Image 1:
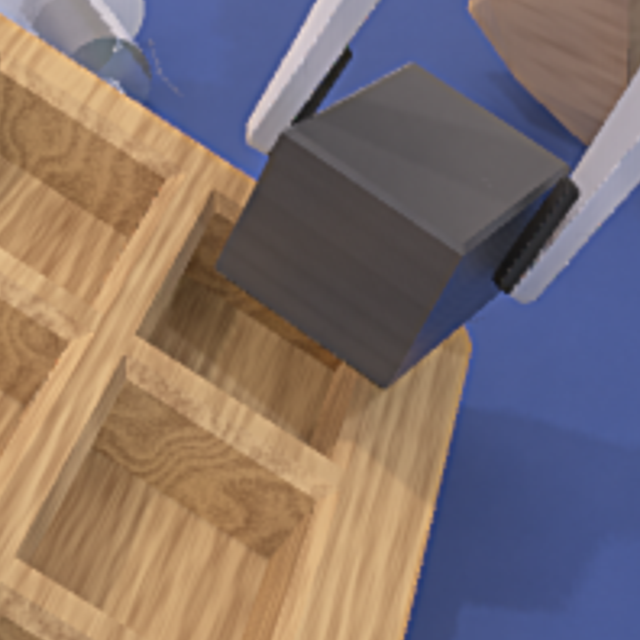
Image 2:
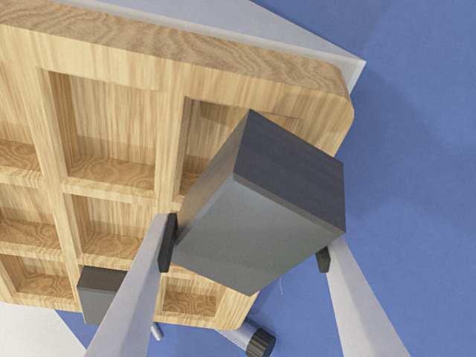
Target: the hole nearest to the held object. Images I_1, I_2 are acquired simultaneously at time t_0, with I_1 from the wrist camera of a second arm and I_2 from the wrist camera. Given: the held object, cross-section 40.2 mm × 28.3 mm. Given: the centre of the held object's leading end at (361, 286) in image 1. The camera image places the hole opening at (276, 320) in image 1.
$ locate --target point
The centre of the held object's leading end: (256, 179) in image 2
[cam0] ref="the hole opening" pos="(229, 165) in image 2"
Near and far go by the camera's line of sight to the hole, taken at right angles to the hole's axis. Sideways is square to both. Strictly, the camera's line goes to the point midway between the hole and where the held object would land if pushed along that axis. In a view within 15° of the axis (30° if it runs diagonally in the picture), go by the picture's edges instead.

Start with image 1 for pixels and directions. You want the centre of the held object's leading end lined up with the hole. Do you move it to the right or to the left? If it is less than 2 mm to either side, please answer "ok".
Left

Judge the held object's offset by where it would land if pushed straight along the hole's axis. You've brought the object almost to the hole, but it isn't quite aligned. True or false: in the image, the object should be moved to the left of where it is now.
True
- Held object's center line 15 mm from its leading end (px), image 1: (407, 201)
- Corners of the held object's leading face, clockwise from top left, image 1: (220, 275), (344, 196), (489, 296), (380, 389)
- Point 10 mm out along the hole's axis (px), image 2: (227, 189)

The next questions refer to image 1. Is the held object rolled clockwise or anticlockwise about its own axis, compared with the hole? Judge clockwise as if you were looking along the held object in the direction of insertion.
Clockwise
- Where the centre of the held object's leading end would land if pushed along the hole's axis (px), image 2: (256, 157)
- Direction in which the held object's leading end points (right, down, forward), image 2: [0.17, -0.70, 0.70]

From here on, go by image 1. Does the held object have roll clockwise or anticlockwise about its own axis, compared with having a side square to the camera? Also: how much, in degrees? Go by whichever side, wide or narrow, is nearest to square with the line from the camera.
13° clockwise

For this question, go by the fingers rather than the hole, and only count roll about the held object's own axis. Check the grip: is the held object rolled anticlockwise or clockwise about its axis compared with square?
Clockwise
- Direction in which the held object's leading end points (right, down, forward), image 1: [-0.40, 0.77, 0.50]
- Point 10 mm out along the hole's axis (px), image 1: (313, 269)
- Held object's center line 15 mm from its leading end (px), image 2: (248, 219)
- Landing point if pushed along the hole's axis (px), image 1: (327, 330)

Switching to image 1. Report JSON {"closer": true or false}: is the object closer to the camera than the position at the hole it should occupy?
{"closer": false}

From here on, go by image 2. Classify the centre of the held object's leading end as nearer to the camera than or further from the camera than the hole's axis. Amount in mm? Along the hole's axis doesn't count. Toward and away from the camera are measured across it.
4.0 mm nearer
